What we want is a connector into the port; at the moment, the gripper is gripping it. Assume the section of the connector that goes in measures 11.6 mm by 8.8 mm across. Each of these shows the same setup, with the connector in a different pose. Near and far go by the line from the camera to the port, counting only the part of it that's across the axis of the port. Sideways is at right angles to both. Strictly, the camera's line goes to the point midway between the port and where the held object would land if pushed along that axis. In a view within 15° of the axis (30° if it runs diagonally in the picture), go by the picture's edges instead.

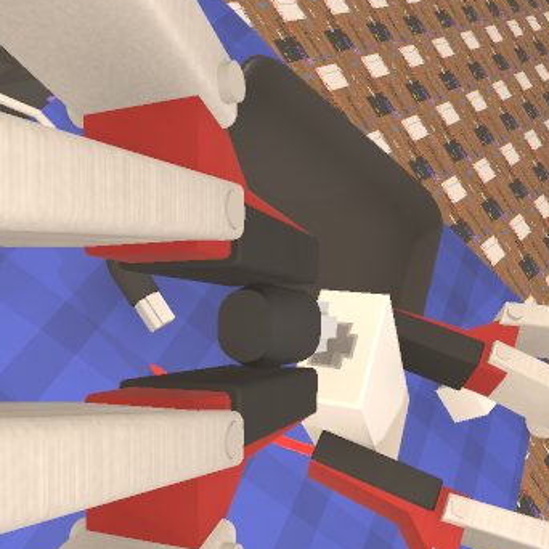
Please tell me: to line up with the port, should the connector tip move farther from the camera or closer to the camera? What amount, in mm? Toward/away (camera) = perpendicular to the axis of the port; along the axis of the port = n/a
Farther, 1.3 mm

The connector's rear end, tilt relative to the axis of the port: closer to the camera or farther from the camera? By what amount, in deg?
Closer, 29.6 degrees

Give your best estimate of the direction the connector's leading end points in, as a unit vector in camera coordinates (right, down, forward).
[0.37, -0.03, 0.93]

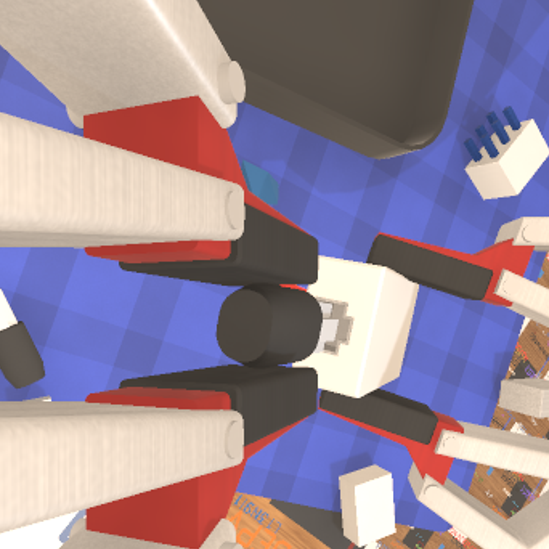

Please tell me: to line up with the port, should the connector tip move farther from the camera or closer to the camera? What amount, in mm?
Farther, 0.3 mm

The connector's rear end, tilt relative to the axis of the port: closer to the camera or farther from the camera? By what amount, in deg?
Farther, 0.1 degrees

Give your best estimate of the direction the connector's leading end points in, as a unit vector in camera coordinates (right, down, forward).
[0.37, -0.03, 0.93]

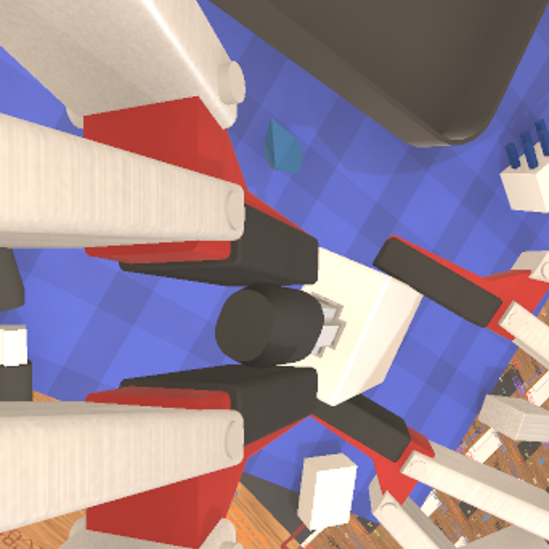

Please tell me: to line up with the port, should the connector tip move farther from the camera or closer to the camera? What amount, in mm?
Farther, 0.1 mm

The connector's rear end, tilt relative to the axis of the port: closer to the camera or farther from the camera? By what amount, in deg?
0.0 degrees

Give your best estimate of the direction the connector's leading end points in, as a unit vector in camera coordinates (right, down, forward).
[0.37, -0.02, 0.93]

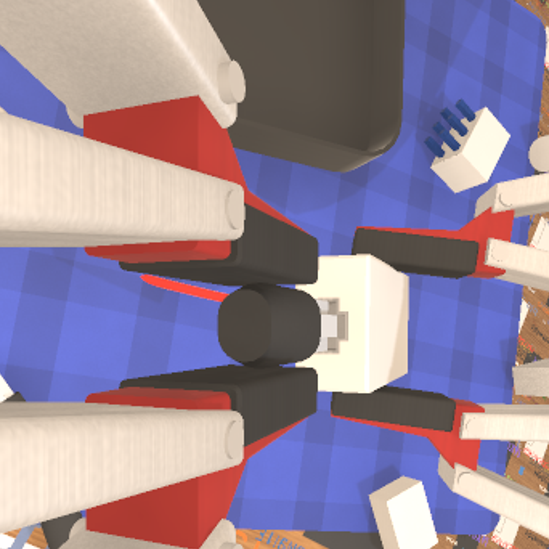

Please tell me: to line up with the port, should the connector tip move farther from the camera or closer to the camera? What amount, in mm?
0.0 mm

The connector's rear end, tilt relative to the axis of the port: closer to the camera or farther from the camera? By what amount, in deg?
0.0 degrees

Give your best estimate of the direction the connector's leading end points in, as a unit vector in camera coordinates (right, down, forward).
[0.37, -0.03, 0.93]

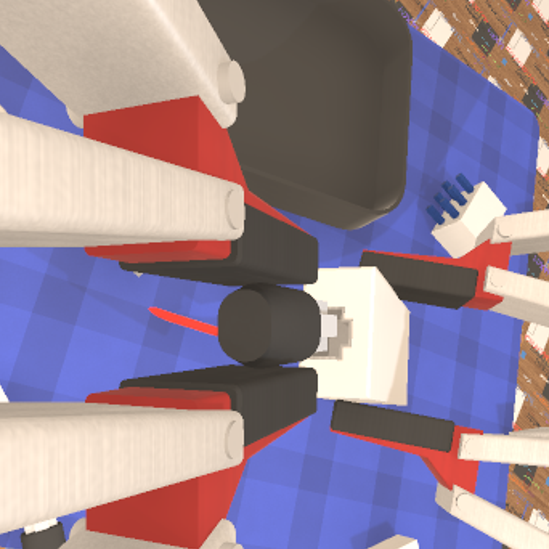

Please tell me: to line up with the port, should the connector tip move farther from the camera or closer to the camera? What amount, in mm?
Farther, 0.2 mm

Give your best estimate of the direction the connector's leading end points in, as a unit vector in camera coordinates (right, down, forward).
[0.37, -0.03, 0.93]
